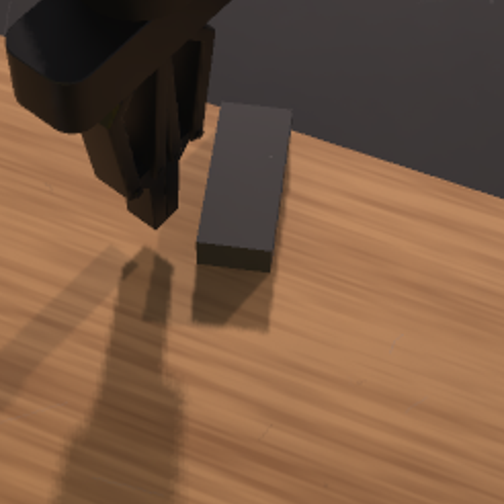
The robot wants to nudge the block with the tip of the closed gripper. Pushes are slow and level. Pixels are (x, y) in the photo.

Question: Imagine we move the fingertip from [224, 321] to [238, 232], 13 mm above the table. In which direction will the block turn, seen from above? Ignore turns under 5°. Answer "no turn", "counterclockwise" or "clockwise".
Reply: no turn
